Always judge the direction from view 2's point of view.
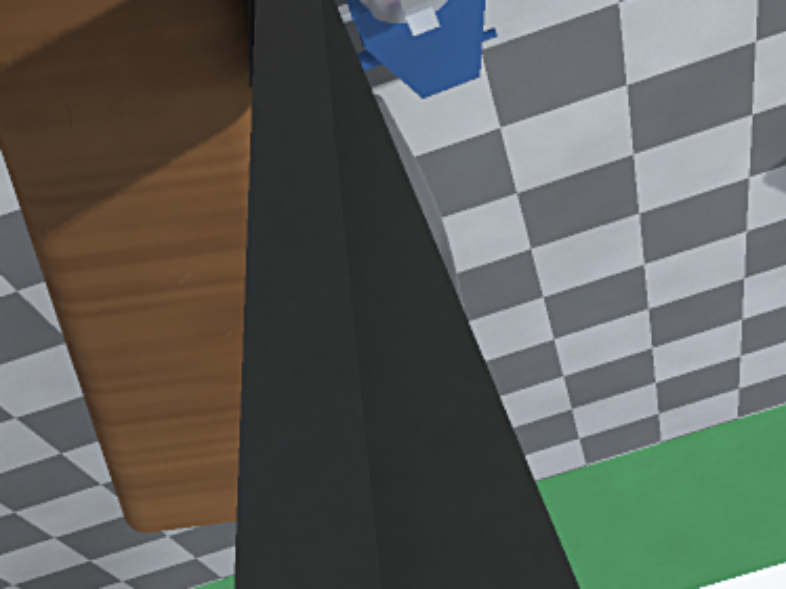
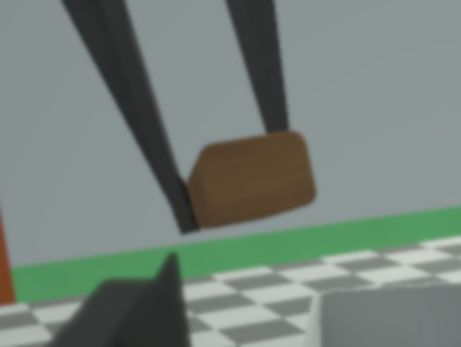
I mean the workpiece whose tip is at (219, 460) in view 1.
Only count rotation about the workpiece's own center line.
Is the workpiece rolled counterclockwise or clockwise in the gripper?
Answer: clockwise

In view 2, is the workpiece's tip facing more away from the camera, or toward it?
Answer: toward

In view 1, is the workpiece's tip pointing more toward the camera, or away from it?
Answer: away
